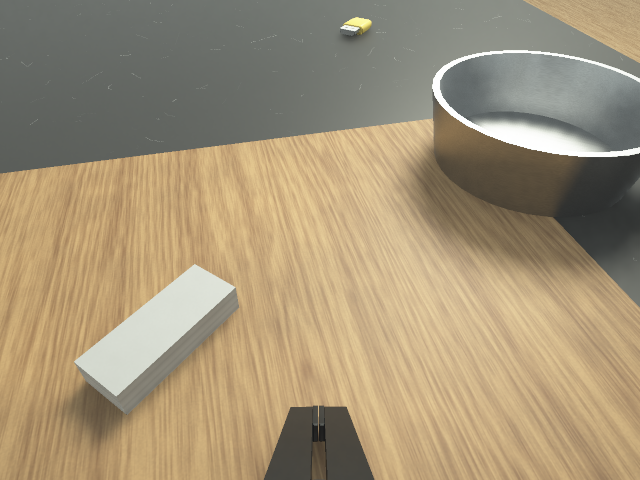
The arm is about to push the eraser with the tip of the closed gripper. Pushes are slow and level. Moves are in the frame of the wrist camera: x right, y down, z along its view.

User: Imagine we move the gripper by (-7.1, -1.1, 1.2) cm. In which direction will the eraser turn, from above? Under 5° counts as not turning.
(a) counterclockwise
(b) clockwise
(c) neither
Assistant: b
